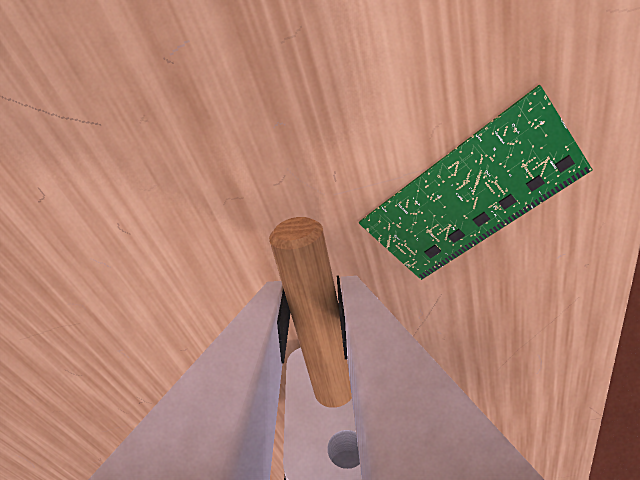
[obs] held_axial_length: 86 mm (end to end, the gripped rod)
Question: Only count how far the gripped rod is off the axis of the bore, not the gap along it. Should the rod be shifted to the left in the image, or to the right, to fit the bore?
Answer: It should be shifted to the right.
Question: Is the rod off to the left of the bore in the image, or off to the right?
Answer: It's off to the left.
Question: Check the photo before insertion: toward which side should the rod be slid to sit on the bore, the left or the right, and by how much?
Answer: The right, 4 mm
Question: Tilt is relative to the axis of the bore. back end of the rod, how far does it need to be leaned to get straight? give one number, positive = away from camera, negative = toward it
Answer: -4°
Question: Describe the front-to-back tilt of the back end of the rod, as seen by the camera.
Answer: Leaning away from the camera
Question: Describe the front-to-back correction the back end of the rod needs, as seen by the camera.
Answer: Leaning toward the camera
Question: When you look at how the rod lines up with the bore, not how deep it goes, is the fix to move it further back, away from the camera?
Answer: No
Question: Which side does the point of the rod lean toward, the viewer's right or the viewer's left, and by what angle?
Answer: The viewer's right, 7°
